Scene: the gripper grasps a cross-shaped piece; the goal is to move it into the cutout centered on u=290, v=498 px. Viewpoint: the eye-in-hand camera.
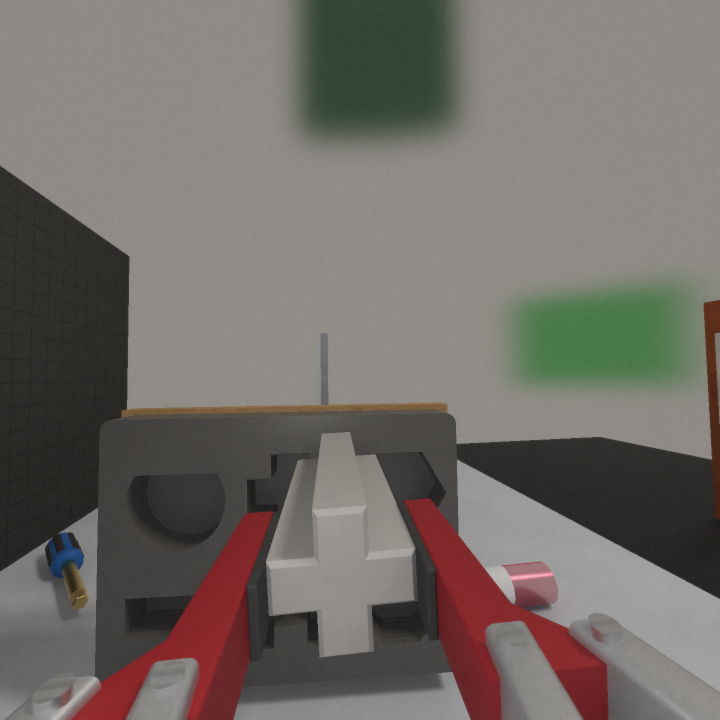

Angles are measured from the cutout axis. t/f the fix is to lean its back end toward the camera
true

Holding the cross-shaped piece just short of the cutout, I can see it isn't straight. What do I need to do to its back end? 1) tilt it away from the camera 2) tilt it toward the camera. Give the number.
2

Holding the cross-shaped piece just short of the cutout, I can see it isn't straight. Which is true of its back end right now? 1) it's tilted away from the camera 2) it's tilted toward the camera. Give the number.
1

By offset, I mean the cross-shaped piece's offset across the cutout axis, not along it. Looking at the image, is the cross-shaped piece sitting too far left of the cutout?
No

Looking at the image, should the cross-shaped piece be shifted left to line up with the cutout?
Yes

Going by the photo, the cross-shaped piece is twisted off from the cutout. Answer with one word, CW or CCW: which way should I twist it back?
CW

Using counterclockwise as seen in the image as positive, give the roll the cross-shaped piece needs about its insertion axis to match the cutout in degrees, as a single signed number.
-2

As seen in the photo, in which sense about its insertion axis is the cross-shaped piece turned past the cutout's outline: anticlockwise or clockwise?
anticlockwise

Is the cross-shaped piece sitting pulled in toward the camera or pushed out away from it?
Pulled in toward the camera, 19 mm.

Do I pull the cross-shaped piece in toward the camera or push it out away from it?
Push it out away from the camera, 19 mm.
